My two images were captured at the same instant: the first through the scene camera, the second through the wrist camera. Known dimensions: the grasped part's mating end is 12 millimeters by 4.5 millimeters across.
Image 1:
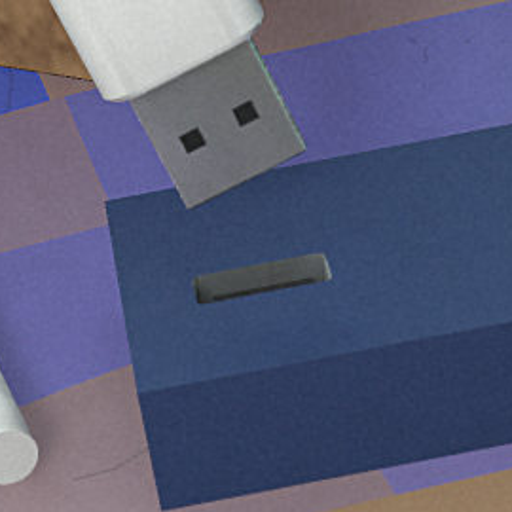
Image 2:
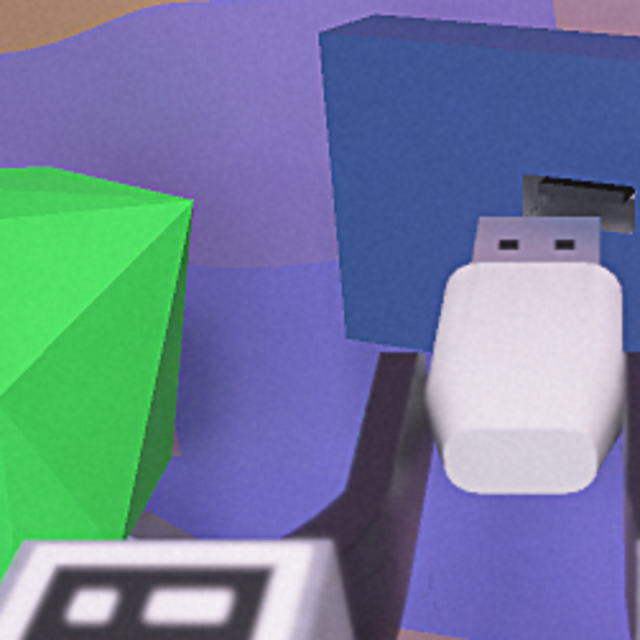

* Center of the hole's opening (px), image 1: (261, 278)
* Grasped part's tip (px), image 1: (246, 174)
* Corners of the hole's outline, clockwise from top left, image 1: (191, 277), (324, 251), (332, 279), (197, 305)
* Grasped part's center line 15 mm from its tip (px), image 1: (169, 29)
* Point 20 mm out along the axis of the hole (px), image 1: (229, 85)
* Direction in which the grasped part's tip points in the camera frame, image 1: [0.45, 0.80, 0.40]
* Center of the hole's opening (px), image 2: (577, 203)
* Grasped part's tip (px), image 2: (540, 235)
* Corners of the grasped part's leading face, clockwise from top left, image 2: (478, 214), (600, 214), (600, 254), (481, 254)
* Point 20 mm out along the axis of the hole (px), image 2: (508, 265)
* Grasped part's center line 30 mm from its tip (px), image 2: (523, 426)
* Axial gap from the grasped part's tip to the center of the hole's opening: 11 mm
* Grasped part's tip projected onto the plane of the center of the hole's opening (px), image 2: (576, 203)
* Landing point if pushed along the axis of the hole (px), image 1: (263, 278)

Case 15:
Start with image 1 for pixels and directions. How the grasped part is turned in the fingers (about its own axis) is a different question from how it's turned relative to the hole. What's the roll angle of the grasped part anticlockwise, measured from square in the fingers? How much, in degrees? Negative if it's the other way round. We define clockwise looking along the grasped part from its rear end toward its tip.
0

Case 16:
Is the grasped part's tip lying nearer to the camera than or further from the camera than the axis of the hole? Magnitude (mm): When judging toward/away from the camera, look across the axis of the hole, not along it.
0 mm

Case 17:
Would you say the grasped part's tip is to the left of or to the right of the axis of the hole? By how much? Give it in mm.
0 mm

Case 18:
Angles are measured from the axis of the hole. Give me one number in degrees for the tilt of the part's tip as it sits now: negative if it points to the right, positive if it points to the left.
-18°

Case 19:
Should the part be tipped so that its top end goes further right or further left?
right

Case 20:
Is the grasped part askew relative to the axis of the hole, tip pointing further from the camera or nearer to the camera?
Nearer

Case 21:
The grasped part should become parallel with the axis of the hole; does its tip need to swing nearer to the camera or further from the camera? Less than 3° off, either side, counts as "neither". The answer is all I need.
Further

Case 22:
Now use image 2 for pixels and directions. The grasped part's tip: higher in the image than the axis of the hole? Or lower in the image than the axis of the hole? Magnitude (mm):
0 mm
